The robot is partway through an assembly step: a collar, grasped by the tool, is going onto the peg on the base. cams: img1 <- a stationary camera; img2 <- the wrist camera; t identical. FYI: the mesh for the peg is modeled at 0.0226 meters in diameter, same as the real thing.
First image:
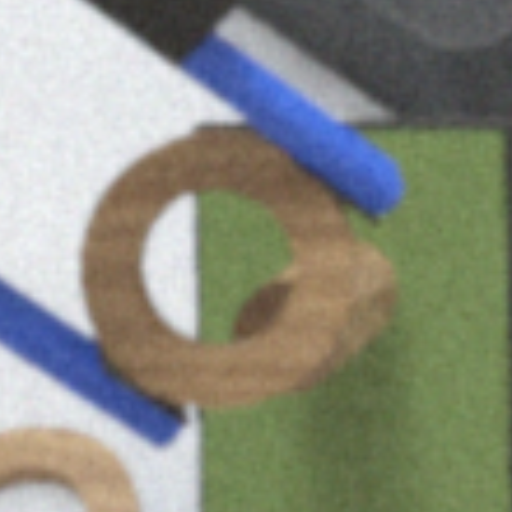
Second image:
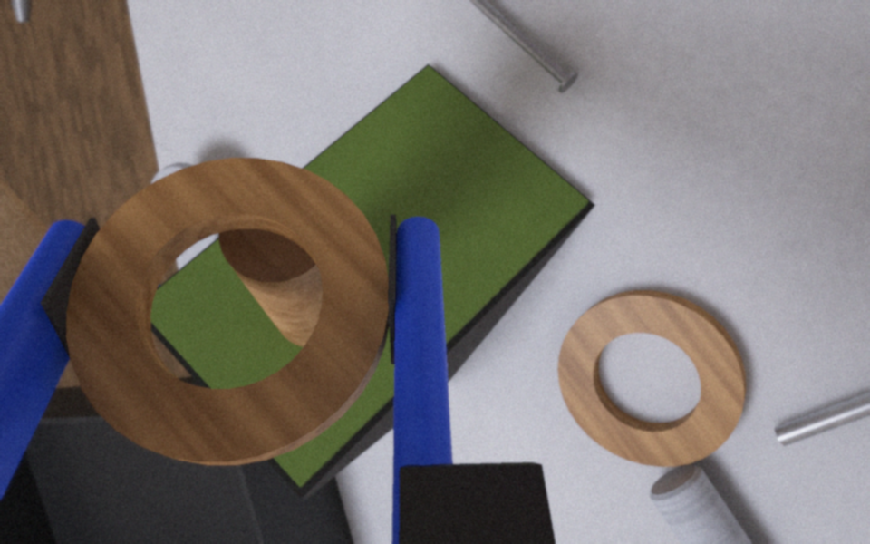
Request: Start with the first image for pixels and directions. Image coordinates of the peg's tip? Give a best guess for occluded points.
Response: (286, 337)
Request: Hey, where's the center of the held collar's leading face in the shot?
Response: (223, 265)
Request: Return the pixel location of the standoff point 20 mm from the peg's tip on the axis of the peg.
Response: (262, 355)
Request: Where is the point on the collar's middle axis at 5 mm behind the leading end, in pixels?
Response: (217, 269)
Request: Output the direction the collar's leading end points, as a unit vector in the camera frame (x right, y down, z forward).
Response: [0.04, -0.01, 1.00]
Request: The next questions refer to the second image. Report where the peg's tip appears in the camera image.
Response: (275, 229)
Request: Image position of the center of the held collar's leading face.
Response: (239, 308)
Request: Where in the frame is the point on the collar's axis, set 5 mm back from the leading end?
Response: (232, 299)
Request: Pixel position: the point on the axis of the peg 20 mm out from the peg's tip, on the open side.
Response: (252, 183)
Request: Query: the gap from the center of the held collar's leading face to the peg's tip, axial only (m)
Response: 0.007
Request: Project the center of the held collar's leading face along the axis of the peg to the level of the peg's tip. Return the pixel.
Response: (249, 319)
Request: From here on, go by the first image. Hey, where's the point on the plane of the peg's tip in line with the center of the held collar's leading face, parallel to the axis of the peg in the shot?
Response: (232, 259)
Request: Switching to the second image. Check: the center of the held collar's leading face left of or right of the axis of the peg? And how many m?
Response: 0.003 m left
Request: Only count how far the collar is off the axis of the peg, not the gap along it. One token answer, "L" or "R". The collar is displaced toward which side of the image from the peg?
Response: L
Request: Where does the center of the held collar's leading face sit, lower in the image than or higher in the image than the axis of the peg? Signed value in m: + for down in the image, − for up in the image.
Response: 0.019
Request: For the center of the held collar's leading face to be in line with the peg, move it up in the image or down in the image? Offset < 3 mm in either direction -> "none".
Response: Up
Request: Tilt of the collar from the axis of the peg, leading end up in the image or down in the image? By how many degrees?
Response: 1° down
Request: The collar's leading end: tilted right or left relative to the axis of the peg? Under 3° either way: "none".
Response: none
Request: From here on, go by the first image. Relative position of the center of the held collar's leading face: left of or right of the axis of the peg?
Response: Left
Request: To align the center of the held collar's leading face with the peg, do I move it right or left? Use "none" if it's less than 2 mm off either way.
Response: Right
